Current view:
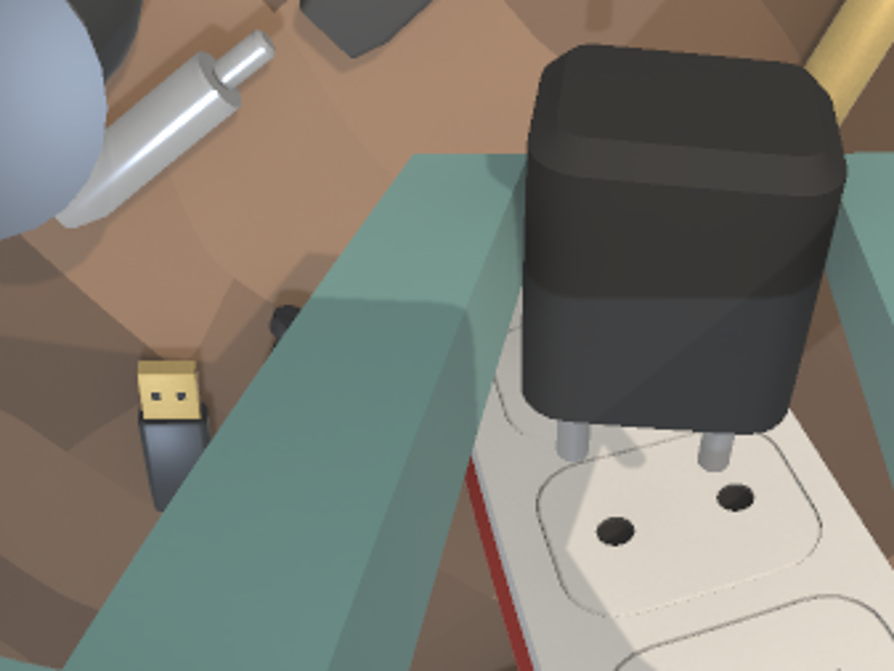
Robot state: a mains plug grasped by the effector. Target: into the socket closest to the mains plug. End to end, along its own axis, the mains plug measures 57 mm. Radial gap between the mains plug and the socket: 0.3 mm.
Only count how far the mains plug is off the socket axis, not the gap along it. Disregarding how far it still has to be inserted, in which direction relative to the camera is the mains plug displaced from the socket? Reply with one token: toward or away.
toward
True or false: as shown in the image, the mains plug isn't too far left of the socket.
False
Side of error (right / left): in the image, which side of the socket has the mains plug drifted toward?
Left
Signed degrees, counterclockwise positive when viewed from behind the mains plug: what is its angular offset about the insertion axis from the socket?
-18.8
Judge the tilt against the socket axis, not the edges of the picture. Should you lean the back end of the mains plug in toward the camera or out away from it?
away
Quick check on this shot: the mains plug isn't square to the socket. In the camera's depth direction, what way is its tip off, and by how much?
Away from the camera, 4.8°
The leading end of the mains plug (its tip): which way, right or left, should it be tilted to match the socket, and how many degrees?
Right, 8.3°
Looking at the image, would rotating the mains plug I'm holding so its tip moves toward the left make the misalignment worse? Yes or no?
Yes
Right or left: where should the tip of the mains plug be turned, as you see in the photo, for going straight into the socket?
right
